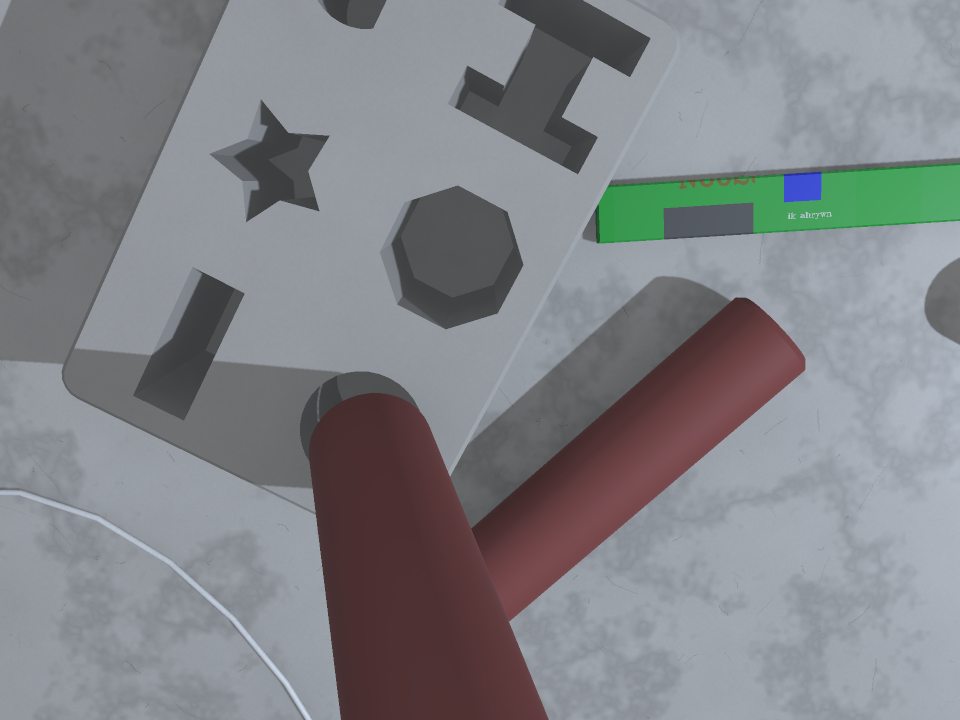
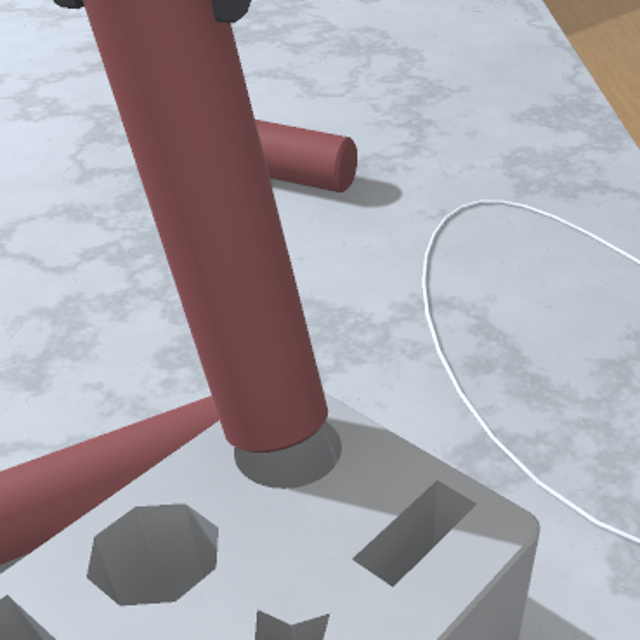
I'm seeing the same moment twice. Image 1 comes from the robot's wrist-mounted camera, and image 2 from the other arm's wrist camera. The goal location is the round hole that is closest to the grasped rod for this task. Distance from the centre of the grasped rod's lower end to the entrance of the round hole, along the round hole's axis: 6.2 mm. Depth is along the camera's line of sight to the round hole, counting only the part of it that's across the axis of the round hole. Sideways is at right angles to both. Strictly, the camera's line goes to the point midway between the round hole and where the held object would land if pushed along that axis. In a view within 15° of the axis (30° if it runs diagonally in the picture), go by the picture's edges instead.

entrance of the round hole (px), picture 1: [361, 431]
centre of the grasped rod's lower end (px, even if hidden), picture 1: [370, 445]
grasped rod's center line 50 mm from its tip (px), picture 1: [401, 565]
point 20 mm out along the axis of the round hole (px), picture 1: [350, 456]
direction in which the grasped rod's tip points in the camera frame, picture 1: [-0.23, -0.37, 0.90]
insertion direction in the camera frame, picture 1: [0.00, -0.19, 0.98]
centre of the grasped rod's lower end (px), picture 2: [278, 427]
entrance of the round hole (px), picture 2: [288, 448]
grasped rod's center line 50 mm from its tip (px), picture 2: [230, 262]
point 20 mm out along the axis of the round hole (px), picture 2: [282, 397]
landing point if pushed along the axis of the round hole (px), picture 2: [280, 443]
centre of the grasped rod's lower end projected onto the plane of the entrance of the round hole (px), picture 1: [373, 438]
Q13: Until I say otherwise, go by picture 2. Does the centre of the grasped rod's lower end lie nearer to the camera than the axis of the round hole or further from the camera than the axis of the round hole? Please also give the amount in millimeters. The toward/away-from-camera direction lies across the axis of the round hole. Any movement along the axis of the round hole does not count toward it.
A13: further, 3 mm
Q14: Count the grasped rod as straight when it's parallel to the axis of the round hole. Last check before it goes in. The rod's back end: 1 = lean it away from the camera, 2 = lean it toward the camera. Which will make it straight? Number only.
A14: 2
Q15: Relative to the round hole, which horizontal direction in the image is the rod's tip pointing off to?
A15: Right
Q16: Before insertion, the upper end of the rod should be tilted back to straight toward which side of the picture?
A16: Right
